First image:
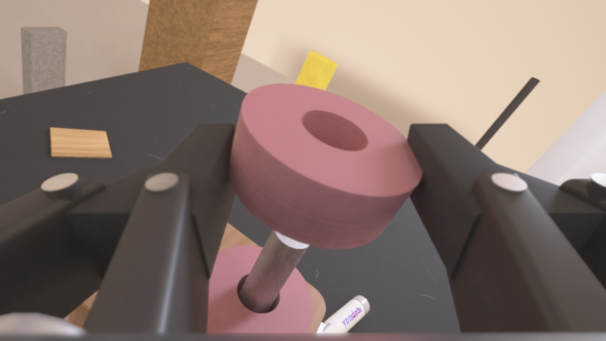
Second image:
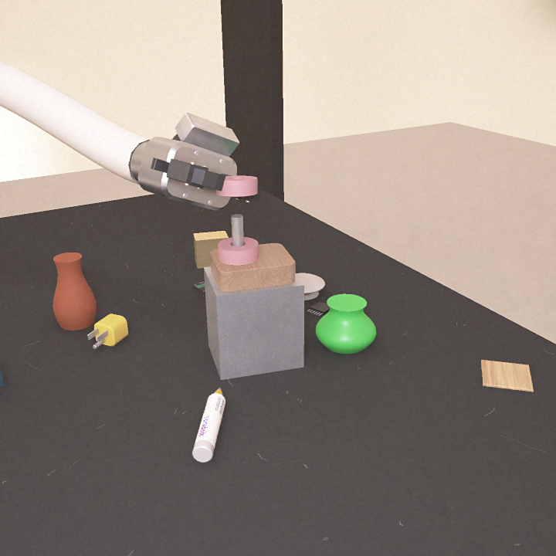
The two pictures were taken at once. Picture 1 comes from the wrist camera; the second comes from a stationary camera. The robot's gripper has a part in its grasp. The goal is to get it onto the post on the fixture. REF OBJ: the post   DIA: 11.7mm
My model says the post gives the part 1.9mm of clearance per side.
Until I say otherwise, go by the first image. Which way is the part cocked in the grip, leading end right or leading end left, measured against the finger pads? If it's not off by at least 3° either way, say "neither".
left
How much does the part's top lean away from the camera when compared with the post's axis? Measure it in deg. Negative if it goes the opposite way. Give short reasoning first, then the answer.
If it were straight, the part would be seen about 61° from end-on
It's seen about 54° from end-on
Its top leans 61 - 54 = 7° toward the camera, so its leading end points away from the camera
Answer: -7
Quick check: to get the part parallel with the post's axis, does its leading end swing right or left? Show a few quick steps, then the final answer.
Leading end at [311, 180]
10 mm back along its center line: [326, 148]
If it were straight, that would be at [330, 147]
The difference has a component of 2.7 px left
At about 4.38 px/mm, that's 2.7 / 4.38 = 0.6 mm
Its top leans asin(0.6 / 10) = 3° that way, so its leading end points right
Answer: left
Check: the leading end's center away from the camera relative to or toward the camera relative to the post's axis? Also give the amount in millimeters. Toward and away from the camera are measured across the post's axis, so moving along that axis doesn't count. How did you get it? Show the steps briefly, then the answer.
The first image: leading end at [311, 180], post at [293, 233]
The second image: leading end at [236, 193], post at [237, 216]
Let g be the gap along the axis, d the offset away from the first image's camera, and s the offset to the right in the first image
s ≈ -2.7 mm
In the first image it looks 13.2 mm out along the axis: 0.78 g + 0.63 d + 0.01 s = 13.2
In the second image it looks 22.0 mm out along the axis: 0.95 g - 0.3 d - 0.11 s = 22.0
Solving: g = 21.2 mm, d = -5.2 mm
Answer: toward, 5.2 mm
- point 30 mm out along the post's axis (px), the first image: [341, 150]
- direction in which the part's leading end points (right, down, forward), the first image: [-0.31, 0.75, 0.59]
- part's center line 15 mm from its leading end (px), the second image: [236, 178]
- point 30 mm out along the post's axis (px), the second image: [235, 186]
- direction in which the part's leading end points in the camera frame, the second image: [0.01, 0.96, 0.27]
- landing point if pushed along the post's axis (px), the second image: [237, 214]
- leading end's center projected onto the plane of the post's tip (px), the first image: [279, 238]
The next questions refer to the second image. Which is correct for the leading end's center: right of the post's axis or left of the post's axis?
right
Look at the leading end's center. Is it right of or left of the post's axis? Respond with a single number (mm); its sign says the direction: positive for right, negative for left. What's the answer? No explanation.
0.8
